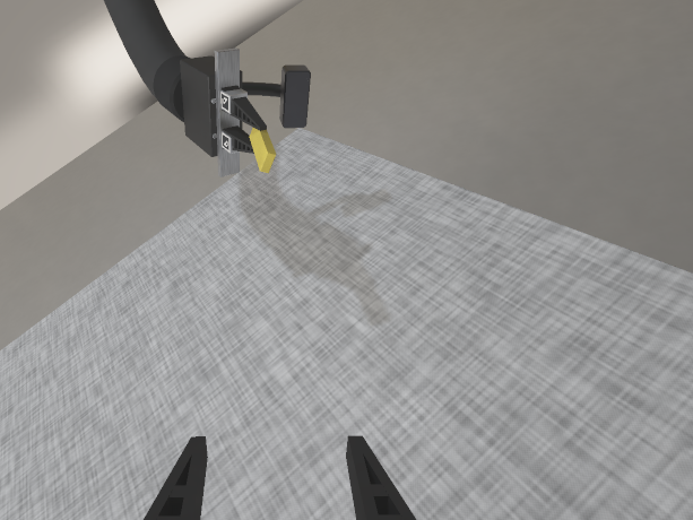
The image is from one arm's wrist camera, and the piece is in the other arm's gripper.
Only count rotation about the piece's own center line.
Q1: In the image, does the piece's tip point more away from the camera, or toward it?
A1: toward
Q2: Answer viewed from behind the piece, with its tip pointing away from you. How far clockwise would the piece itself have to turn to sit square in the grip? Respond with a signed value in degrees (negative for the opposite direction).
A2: 18
